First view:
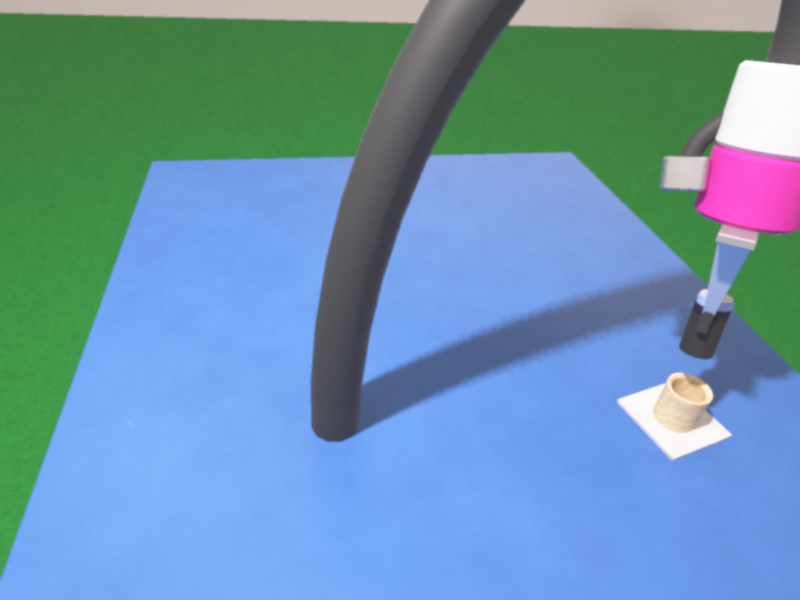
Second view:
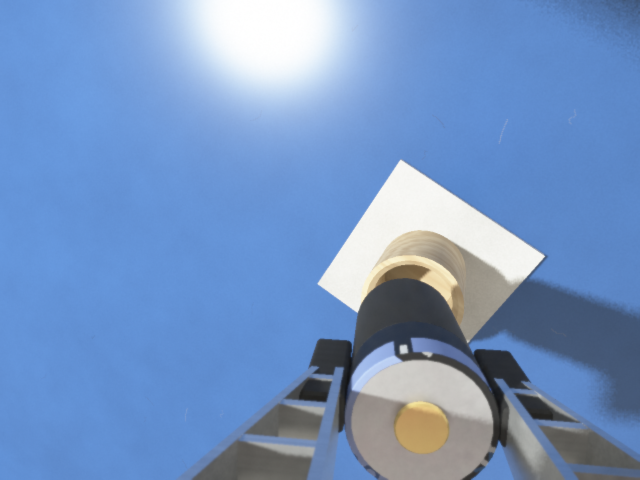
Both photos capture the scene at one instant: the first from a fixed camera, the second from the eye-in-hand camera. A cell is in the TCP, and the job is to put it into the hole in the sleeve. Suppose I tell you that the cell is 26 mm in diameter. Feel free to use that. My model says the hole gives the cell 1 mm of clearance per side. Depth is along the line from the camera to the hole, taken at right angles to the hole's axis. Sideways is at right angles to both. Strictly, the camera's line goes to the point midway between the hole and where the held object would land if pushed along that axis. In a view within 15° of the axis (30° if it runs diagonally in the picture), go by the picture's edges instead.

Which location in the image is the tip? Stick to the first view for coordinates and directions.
(695, 351)
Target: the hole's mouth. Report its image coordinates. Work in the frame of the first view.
(689, 388)
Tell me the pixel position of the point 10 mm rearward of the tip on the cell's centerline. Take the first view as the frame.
(699, 340)
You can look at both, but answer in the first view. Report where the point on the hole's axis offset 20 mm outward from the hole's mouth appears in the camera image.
(699, 371)
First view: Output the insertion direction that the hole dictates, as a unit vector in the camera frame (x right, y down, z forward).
[-0.06, 0.78, 0.62]
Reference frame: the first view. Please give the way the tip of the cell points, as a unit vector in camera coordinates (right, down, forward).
[-0.09, 0.89, 0.44]
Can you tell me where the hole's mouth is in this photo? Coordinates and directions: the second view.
(410, 304)
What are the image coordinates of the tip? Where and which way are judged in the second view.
(404, 323)
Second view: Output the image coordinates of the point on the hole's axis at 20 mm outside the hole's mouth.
(402, 328)
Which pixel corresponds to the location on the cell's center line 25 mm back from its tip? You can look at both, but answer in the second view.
(410, 362)
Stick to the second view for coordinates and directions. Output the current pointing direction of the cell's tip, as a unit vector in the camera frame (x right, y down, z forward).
[0.12, -0.17, 0.98]
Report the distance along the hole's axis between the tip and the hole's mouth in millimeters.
36.3 mm
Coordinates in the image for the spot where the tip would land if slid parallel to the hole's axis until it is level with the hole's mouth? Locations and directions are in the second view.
(418, 280)
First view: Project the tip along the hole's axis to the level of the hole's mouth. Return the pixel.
(679, 381)
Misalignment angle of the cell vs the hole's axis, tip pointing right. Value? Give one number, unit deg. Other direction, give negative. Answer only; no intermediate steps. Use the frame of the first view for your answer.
6.5
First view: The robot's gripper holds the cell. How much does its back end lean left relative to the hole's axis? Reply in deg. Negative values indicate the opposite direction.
6.5
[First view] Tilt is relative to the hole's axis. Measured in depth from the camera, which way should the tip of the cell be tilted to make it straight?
Away from the camera
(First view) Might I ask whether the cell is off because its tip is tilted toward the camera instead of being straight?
Yes
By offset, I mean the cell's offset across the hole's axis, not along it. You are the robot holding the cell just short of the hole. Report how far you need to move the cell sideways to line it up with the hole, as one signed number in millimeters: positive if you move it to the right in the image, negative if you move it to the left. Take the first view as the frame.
+9.4 mm
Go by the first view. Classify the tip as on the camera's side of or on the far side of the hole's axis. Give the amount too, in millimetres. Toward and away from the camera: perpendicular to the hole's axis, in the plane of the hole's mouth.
1.5 mm to the far side
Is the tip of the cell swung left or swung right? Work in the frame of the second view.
It's swung left.
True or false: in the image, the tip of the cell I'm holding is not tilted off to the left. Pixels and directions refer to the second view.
False
